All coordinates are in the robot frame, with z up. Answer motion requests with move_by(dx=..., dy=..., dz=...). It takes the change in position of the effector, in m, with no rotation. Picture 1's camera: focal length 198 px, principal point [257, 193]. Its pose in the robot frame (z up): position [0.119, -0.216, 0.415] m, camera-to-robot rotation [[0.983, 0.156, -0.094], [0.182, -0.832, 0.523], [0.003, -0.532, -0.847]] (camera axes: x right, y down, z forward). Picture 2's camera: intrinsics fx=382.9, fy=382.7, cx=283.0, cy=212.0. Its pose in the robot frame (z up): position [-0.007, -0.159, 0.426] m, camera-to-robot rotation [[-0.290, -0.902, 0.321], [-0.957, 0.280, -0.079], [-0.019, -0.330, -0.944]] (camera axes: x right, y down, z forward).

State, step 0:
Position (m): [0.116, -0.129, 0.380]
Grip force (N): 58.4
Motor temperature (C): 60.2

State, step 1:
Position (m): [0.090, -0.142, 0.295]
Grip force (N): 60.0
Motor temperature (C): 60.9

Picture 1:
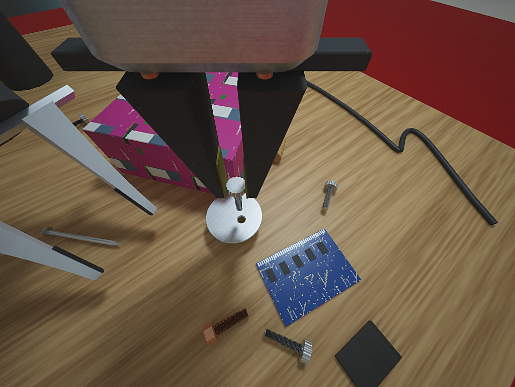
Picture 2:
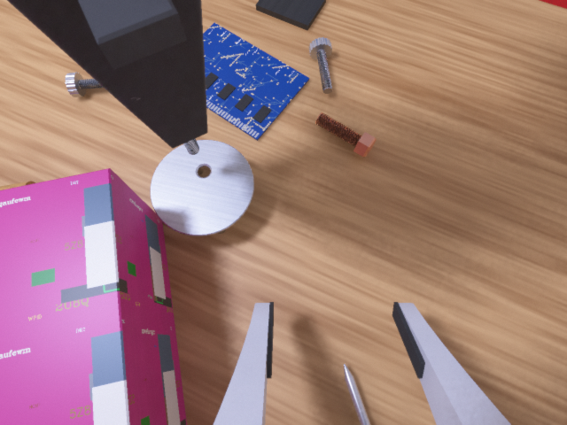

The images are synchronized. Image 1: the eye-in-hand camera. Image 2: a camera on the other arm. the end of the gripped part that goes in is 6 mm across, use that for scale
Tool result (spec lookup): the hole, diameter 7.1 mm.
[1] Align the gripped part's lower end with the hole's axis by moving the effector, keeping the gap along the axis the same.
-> move_by(dx=0.000, dy=0.000, dz=0.000)
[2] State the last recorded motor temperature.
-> 60.9 C
